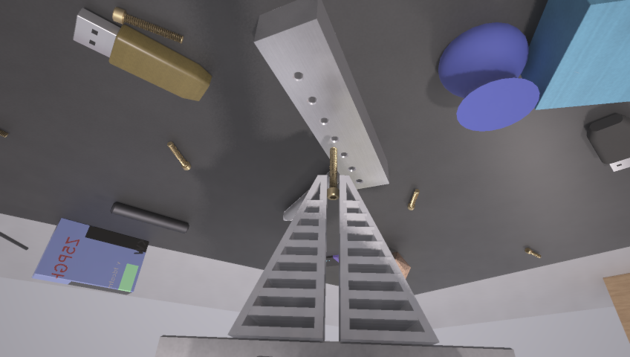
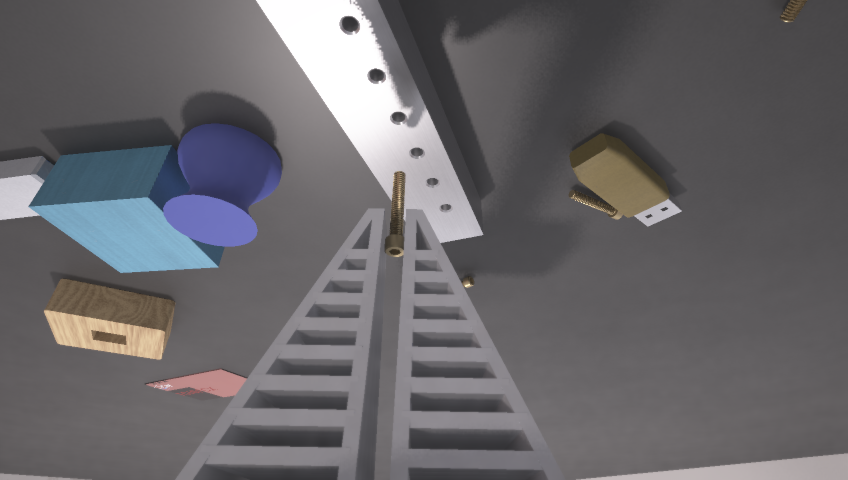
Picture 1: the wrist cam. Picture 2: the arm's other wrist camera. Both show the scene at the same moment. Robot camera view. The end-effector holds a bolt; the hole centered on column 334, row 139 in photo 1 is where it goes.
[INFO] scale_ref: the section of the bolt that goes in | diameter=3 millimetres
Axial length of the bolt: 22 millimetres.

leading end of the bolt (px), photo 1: (333, 149)
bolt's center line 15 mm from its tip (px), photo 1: (333, 181)
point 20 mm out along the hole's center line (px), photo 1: (334, 178)
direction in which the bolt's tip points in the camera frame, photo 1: [0.04, -0.85, 0.53]
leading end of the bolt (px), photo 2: (399, 174)
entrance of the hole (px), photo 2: (398, 118)
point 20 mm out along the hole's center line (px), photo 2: (394, 181)
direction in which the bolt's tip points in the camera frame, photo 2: [0.02, -0.83, 0.55]
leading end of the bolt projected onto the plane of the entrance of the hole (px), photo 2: (401, 141)
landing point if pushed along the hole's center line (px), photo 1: (333, 127)
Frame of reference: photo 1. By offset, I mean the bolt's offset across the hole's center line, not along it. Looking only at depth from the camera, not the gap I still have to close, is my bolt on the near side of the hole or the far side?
It's on the near side.
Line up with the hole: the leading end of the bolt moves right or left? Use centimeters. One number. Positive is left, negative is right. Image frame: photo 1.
0.0
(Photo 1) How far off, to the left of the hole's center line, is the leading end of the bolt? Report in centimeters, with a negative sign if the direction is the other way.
0.0
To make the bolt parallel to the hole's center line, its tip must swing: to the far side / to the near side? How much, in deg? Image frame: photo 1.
0°
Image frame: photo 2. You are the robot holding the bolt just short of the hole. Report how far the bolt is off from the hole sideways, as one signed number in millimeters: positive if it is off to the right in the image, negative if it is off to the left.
+1 mm
